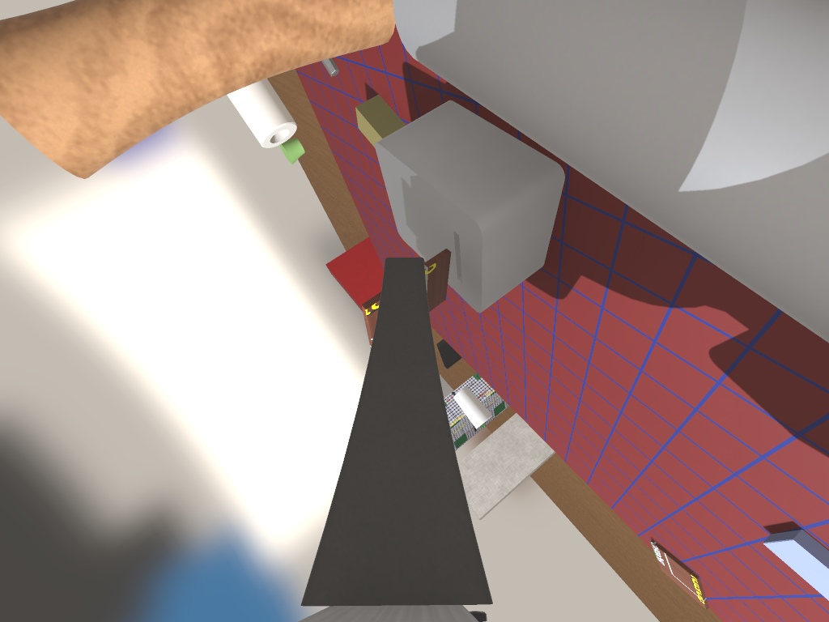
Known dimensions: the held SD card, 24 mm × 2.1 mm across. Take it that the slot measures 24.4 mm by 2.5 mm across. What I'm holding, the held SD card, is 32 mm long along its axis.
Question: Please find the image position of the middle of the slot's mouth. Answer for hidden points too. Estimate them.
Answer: (458, 259)
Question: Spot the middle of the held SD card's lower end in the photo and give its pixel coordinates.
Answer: (446, 275)
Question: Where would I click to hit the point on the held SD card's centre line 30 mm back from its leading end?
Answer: (373, 327)
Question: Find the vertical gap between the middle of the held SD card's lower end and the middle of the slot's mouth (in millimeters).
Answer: 4.9 mm
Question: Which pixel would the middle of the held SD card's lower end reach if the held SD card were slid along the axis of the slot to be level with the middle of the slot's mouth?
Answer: (458, 267)
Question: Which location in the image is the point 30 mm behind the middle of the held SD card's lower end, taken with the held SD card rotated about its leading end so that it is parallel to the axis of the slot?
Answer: (371, 328)
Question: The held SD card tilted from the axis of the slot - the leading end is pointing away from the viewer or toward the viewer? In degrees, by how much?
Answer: away, 10°
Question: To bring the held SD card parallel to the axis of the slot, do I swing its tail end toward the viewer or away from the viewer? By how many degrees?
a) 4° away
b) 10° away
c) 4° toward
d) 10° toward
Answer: b
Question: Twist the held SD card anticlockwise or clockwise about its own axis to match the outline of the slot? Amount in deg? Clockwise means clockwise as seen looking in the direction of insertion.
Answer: anticlockwise, 2°
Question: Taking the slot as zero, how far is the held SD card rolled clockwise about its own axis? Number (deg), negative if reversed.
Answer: 2
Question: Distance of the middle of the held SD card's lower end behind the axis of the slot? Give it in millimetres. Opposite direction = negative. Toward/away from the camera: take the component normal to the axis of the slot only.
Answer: 4.4
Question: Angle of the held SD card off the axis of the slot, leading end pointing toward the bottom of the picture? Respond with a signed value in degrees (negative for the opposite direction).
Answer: 0
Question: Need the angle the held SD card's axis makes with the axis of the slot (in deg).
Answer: 10°
